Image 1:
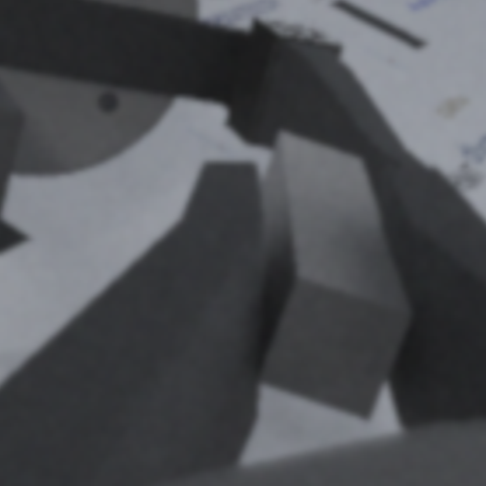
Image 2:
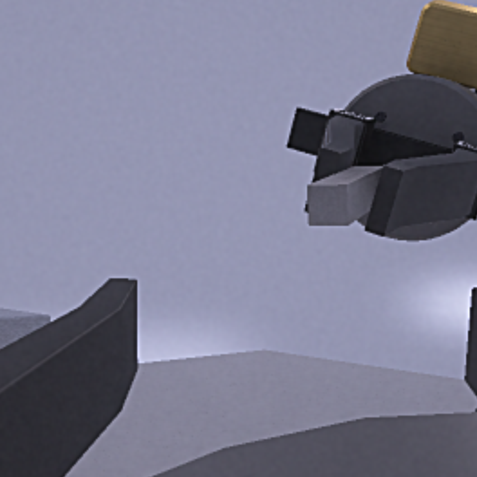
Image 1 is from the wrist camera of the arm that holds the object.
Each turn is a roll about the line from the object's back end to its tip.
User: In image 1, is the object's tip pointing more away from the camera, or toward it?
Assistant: Away
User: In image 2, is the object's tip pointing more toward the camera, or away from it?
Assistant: Toward
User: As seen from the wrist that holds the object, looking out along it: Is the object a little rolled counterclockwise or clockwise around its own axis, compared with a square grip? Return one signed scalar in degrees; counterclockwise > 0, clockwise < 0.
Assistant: -18
